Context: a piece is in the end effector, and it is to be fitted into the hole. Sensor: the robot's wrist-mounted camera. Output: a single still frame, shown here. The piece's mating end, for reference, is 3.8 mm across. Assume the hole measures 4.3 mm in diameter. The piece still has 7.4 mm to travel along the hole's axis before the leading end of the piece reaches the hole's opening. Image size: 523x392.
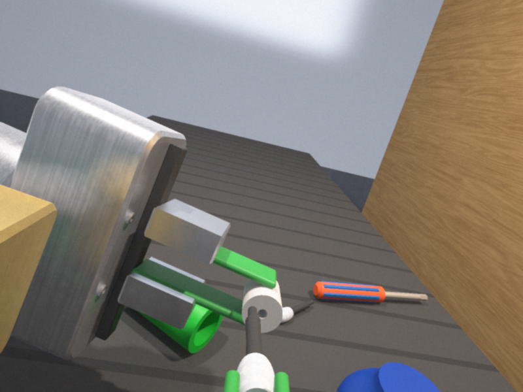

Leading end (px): [252, 310]
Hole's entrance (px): [262, 314]
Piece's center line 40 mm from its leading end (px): [255, 383]
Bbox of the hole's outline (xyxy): [257, 309, 267, 318]
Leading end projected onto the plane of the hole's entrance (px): [252, 301]
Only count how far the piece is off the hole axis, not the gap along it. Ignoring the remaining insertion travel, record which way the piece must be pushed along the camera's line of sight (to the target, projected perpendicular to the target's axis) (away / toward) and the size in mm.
Away, 5.9 mm
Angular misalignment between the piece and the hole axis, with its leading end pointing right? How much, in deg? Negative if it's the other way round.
-2
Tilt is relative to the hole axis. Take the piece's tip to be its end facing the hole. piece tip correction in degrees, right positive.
2
